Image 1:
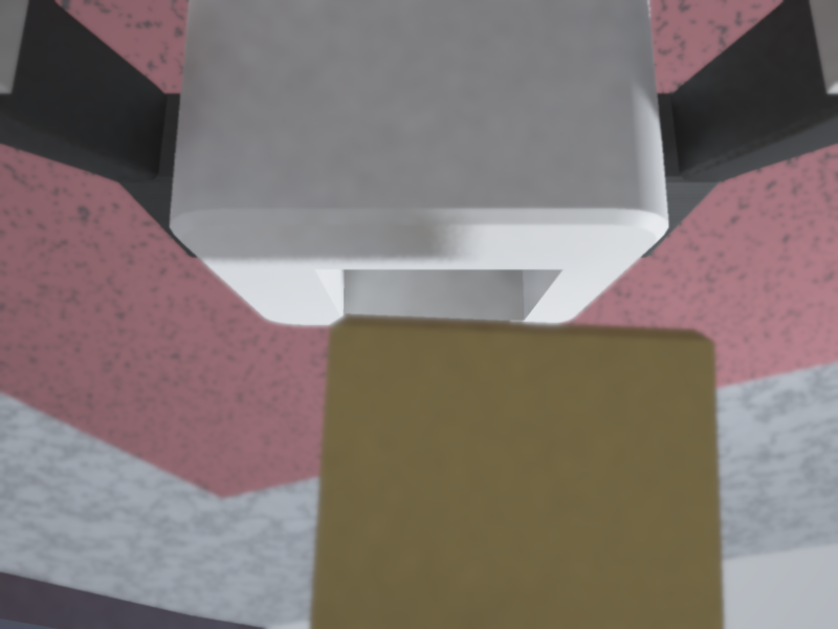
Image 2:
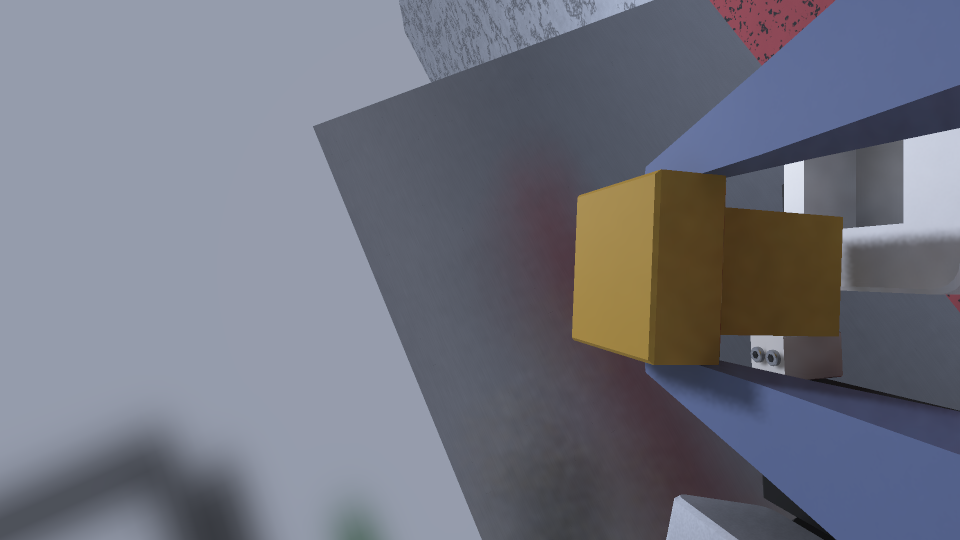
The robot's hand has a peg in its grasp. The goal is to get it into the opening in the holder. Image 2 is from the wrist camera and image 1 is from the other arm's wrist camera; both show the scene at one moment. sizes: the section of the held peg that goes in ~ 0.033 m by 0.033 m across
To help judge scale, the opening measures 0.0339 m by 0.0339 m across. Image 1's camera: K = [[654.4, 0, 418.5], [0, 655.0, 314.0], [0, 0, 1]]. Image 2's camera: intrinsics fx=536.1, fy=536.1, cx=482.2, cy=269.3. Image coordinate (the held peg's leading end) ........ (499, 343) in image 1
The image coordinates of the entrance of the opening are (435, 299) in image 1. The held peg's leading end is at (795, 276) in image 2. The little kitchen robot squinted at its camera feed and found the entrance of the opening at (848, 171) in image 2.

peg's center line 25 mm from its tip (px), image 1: (493, 582)
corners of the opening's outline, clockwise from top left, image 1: (314, 269), (563, 269), (524, 320), (343, 320)
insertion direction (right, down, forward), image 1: [0.00, -0.98, 0.21]
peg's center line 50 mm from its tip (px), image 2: (650, 269)
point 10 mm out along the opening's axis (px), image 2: (820, 170)
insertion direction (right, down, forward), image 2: [0.98, 0.00, 0.20]
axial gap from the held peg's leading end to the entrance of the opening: 12.8 mm
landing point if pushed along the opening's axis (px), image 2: (831, 276)
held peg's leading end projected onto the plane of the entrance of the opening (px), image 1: (496, 234)
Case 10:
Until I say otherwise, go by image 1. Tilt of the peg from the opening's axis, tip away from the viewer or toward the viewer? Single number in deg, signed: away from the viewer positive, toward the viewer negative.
-2
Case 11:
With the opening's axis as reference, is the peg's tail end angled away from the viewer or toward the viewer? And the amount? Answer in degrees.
away, 2 degrees
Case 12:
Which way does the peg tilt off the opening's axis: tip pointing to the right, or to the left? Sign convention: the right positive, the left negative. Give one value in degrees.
3
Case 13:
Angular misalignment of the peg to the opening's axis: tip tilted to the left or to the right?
right
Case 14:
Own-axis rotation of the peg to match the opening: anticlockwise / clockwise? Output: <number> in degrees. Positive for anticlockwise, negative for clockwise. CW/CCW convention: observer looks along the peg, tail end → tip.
0
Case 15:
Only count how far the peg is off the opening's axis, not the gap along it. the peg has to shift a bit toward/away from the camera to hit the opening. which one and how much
away, 30.9 mm
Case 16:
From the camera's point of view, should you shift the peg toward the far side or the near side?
The far side
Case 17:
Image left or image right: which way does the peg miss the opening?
Image right
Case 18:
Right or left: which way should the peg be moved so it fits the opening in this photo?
left
